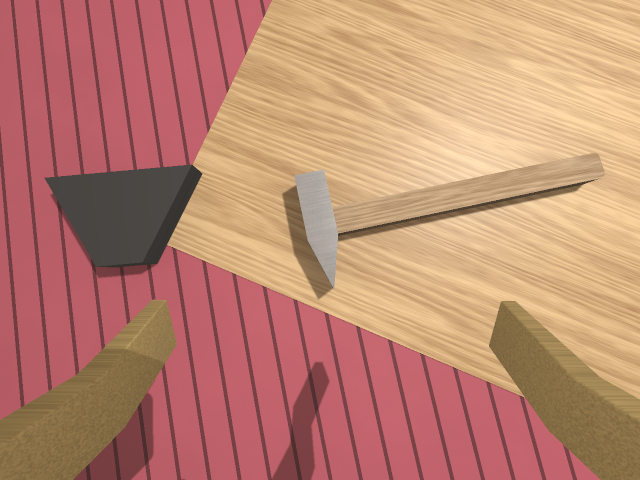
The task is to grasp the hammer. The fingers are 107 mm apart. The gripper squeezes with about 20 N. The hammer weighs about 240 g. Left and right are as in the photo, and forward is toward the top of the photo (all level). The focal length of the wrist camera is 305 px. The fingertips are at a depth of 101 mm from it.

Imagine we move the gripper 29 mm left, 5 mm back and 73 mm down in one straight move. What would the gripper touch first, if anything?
Nothing

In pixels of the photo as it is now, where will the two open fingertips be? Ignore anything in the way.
[183, 313] and [371, 314]

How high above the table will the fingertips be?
42 mm

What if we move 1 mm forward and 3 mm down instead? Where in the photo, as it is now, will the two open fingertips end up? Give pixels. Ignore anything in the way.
[176, 317] and [489, 319]

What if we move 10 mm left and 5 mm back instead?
[142, 337] and [466, 339]

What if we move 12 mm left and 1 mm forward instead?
[135, 321] and [457, 322]
